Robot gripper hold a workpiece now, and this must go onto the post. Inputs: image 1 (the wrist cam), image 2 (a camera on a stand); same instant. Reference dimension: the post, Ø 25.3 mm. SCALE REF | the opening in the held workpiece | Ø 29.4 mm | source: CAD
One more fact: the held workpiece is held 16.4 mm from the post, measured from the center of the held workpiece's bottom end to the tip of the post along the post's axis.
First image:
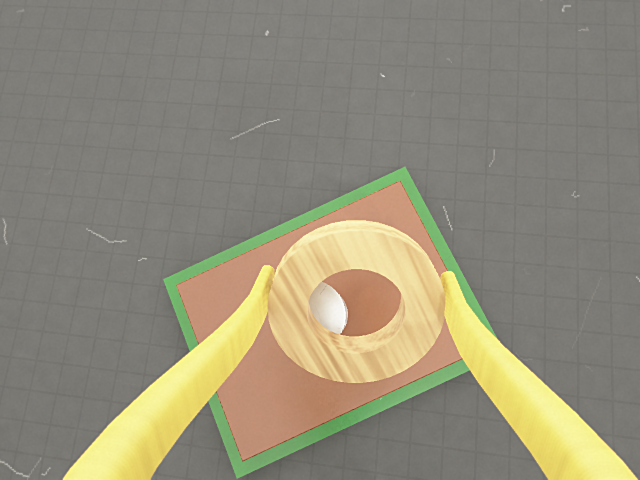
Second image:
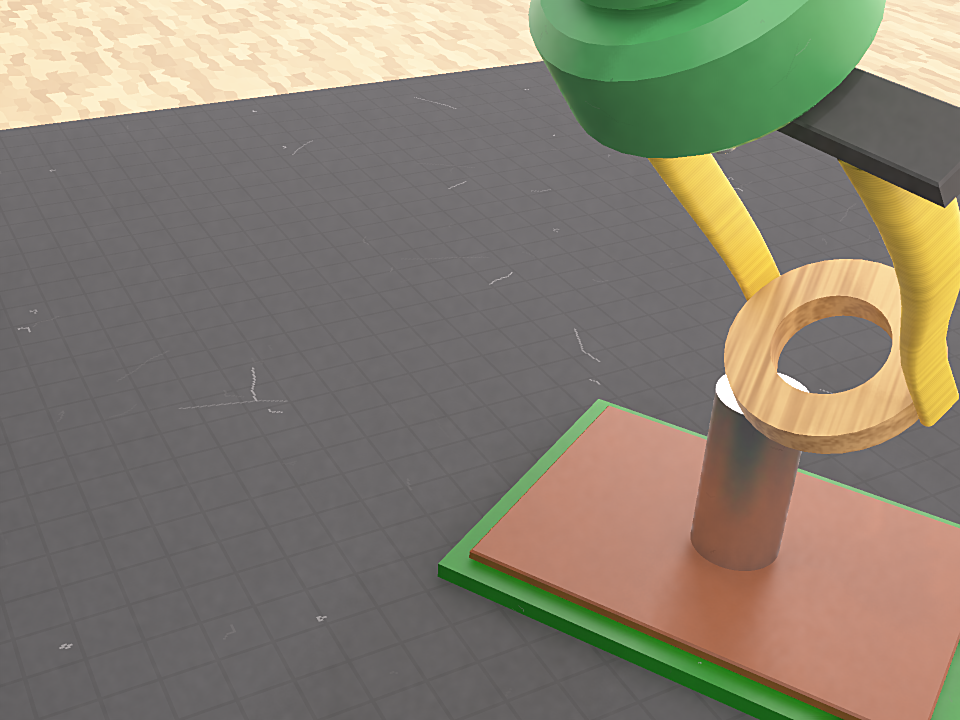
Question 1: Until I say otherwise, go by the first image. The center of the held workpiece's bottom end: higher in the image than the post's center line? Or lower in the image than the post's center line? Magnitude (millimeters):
higher, 5.4 mm

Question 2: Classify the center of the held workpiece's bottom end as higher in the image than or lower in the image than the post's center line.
higher

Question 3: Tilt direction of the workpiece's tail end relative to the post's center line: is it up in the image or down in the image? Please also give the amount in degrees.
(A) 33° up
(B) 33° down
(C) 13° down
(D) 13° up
B

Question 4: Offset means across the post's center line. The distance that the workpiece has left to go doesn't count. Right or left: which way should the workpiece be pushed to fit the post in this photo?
It should be pushed to the left.

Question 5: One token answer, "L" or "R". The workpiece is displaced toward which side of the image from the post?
R

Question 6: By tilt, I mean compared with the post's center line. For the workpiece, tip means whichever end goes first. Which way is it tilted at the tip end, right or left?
left

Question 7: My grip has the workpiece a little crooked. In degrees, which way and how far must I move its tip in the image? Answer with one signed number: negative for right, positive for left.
-2°

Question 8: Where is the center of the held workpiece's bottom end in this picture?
(354, 298)

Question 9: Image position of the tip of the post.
(310, 315)

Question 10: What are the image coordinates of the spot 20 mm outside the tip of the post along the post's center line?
(303, 315)

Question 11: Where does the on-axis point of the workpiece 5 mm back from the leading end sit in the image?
(355, 306)

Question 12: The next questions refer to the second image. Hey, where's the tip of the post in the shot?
(763, 394)

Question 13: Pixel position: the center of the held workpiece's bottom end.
(836, 363)

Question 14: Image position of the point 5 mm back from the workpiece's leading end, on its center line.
(832, 352)

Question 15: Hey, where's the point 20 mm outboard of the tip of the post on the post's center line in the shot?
(777, 328)

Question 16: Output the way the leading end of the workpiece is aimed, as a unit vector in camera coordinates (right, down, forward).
[0.38, 0.55, 0.74]

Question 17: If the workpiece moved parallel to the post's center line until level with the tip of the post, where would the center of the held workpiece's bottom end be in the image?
(823, 417)

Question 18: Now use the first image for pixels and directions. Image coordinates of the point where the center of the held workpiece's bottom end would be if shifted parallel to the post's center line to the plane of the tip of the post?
(354, 299)
